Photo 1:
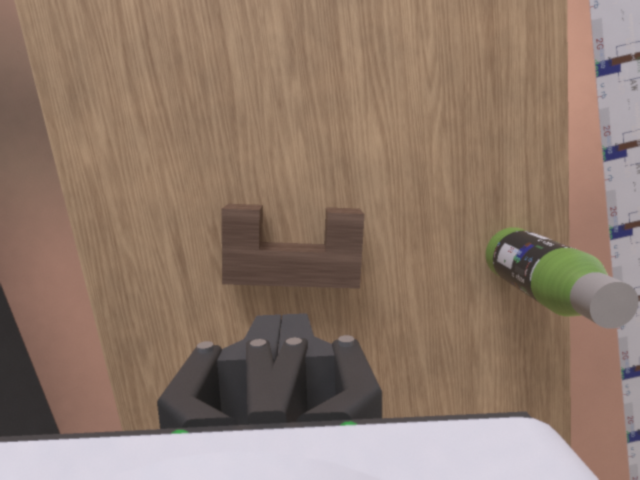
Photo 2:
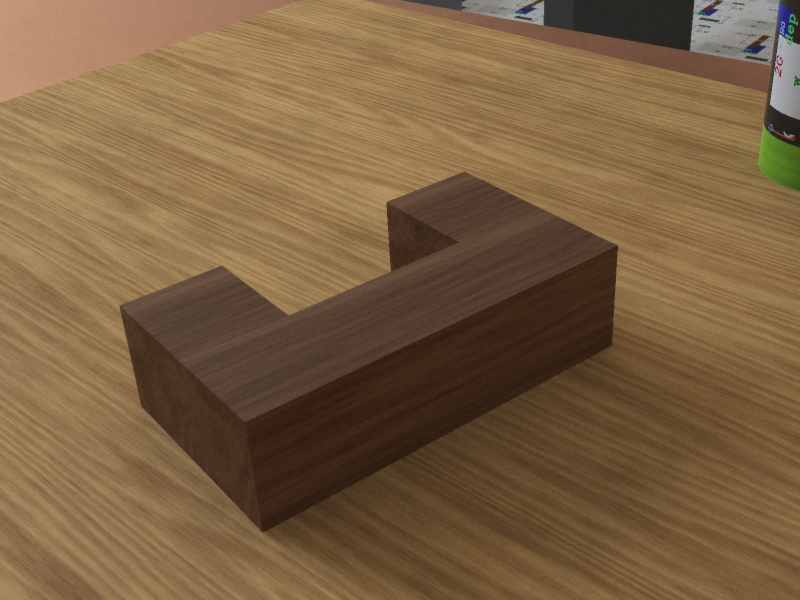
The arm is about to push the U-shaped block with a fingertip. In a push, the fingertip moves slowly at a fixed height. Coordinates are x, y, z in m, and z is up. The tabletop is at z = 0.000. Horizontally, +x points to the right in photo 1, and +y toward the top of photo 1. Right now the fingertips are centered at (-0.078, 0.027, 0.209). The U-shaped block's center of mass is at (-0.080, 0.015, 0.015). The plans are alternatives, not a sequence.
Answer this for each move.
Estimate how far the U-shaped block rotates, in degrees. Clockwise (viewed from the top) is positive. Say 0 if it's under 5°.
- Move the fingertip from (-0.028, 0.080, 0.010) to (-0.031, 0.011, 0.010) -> 35
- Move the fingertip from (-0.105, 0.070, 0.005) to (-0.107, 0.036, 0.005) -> -20
